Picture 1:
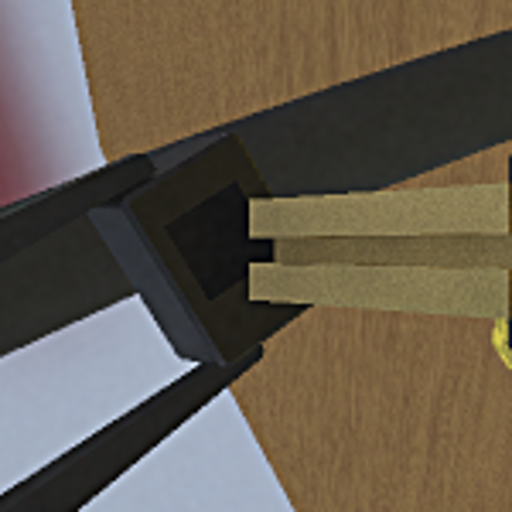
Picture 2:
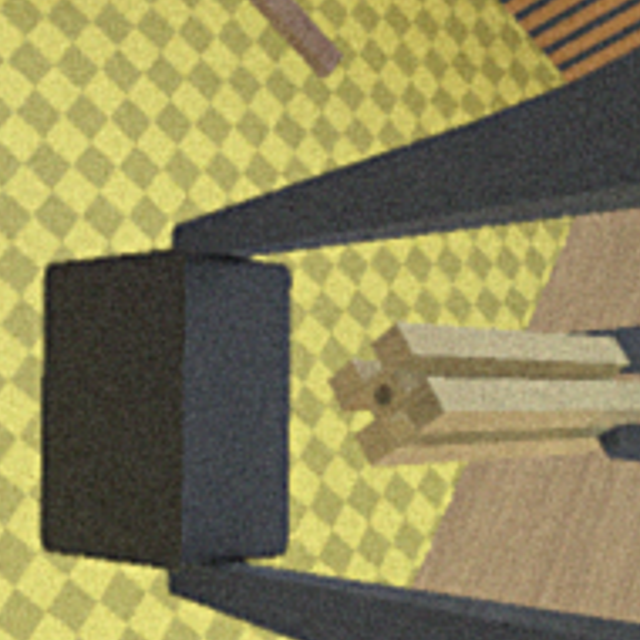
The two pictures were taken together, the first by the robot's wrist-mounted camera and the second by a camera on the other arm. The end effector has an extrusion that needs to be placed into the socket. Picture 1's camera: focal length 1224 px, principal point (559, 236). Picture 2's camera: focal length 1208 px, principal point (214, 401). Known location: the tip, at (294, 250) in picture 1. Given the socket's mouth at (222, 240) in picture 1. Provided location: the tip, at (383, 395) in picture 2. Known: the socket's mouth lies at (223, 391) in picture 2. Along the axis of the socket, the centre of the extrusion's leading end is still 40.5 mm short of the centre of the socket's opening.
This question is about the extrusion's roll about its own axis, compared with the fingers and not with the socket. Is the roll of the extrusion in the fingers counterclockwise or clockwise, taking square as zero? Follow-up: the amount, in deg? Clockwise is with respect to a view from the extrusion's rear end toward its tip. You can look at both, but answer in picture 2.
0.0°
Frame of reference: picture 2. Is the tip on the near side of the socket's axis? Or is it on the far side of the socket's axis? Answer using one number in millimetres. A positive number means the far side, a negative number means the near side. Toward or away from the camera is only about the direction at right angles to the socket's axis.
-3
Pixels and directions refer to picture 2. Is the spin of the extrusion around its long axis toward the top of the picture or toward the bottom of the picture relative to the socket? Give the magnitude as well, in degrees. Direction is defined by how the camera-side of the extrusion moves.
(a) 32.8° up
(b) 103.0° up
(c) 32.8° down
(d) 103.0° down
a
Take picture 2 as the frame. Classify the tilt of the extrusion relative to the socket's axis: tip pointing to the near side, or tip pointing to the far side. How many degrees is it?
0.4° to the far side
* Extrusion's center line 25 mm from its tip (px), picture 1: (355, 250)
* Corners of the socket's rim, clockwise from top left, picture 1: (163, 226), (235, 180), (278, 254), (209, 301)
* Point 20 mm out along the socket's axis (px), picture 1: (261, 241)
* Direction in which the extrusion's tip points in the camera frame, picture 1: [-0.63, 0.01, 0.78]
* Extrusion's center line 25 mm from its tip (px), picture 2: (457, 395)
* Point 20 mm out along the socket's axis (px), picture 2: (300, 393)
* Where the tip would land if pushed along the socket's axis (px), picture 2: (237, 391)
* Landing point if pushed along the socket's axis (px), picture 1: (211, 248)
